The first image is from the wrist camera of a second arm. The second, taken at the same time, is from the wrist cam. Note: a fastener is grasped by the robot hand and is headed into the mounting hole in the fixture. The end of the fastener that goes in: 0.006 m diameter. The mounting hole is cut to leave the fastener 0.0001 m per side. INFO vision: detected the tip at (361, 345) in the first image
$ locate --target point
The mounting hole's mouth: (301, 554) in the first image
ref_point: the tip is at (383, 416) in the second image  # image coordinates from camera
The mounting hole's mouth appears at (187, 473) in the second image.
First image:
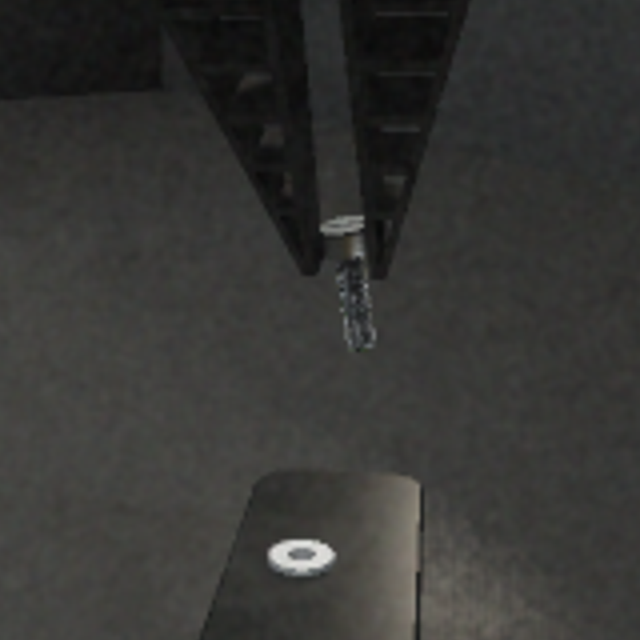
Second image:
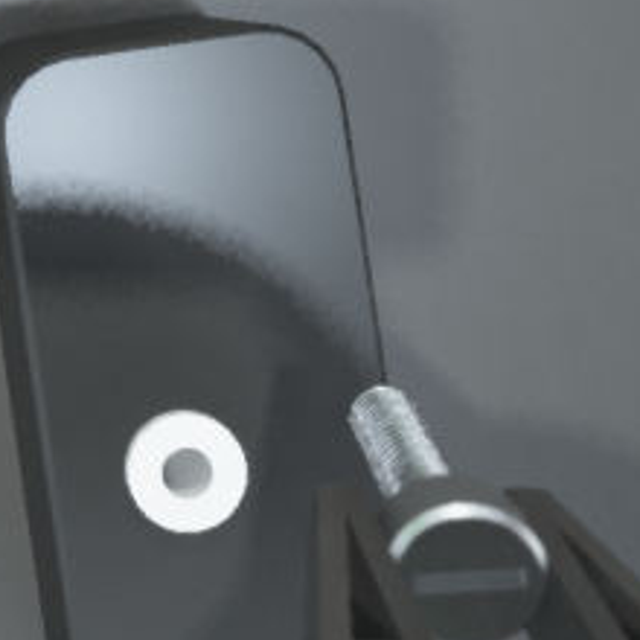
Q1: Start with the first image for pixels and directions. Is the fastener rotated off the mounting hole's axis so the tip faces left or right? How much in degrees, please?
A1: right, 9°

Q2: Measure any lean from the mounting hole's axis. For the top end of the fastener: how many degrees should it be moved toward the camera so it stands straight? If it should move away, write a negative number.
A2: -7°

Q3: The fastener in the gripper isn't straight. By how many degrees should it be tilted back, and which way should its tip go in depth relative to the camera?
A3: 7°, tip toward the camera

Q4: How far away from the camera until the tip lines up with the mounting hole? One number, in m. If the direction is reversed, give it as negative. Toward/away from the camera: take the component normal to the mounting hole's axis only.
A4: -0.017

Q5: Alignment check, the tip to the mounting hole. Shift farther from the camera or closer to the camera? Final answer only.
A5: closer

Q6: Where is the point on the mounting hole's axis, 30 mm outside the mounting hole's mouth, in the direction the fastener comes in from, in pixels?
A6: (302, 425)

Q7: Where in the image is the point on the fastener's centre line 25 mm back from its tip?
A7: (345, 233)

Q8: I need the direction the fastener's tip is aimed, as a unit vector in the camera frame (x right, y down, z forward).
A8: [0.21, 0.83, 0.51]

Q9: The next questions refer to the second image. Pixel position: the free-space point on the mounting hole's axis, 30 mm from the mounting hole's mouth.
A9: (259, 576)

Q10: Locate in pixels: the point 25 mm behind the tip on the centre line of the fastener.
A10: (461, 567)

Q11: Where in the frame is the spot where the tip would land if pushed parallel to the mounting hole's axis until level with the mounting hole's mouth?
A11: (253, 309)

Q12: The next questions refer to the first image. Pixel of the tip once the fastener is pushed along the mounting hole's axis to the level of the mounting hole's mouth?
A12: (356, 521)

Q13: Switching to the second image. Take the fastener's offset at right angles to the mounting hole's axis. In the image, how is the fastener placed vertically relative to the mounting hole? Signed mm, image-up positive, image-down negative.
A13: +20 mm

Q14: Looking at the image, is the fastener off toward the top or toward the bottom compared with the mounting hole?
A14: It's off toward the top of the image.

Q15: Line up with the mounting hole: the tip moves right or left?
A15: left

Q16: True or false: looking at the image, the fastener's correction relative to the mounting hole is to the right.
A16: False
